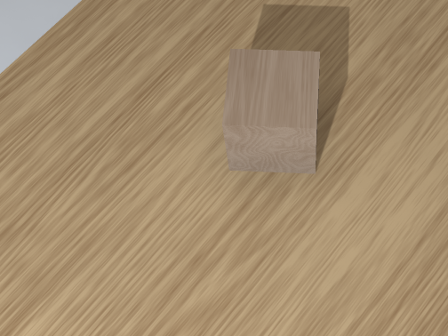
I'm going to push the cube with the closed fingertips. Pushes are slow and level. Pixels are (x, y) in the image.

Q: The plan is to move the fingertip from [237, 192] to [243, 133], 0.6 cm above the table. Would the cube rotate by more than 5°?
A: Yes

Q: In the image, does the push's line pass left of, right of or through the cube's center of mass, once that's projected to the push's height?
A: Left of it

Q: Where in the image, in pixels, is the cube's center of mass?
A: [273, 112]

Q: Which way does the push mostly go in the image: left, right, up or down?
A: up
